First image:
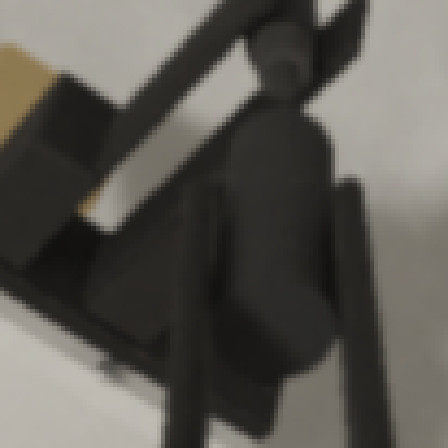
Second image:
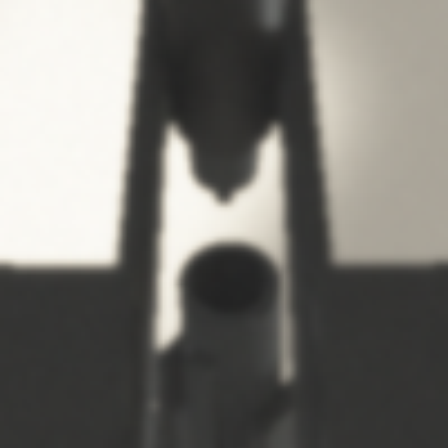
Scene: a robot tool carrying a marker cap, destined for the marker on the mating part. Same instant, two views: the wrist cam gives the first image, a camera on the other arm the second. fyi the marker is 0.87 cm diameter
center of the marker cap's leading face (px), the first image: (282, 152)
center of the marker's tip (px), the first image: (284, 91)
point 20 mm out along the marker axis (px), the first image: (286, 162)
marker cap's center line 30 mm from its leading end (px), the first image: (275, 289)
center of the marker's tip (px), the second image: (224, 196)
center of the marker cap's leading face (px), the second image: (228, 280)
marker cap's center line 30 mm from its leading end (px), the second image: (234, 396)
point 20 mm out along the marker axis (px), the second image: (224, 289)
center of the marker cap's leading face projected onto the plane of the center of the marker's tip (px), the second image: (229, 196)
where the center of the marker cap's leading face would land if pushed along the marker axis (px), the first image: (280, 88)

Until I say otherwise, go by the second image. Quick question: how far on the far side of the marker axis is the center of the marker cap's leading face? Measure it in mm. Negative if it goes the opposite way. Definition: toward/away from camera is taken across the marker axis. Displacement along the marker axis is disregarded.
0

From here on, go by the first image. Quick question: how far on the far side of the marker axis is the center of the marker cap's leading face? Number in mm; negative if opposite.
0
